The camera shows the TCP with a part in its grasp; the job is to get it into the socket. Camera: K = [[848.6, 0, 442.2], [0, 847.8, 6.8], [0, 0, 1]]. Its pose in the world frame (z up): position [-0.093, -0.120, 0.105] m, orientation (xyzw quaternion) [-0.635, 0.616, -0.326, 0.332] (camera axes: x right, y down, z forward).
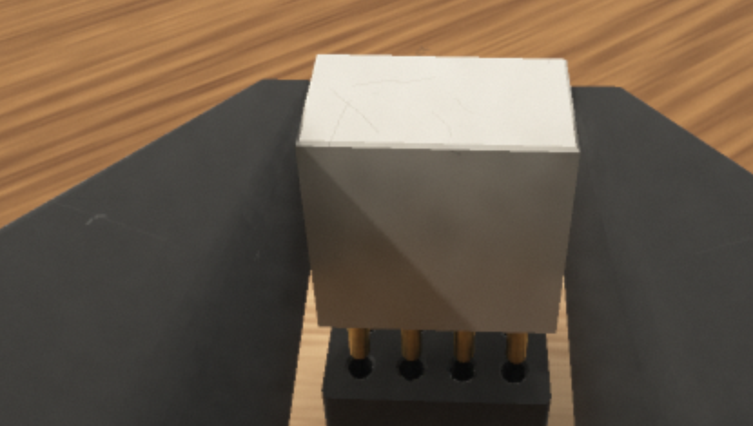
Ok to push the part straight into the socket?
Yes. It's lined up and straight, so guide it straight in.
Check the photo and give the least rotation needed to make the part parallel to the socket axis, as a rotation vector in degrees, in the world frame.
[0, 0, 0]
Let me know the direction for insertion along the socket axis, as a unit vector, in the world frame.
[0.00, 0.00, -1.00]
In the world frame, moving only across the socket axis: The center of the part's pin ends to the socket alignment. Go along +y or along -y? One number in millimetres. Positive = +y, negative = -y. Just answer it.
0
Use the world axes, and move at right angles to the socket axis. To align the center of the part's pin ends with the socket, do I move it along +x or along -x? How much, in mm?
0 mm
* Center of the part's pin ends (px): [438, 329]
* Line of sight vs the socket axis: 34 deg
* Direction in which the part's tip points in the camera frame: [0.00, 0.82, 0.57]
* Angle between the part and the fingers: 90 deg
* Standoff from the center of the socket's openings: 3 mm
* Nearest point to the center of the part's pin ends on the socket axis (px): [437, 329]
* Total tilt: 0 deg
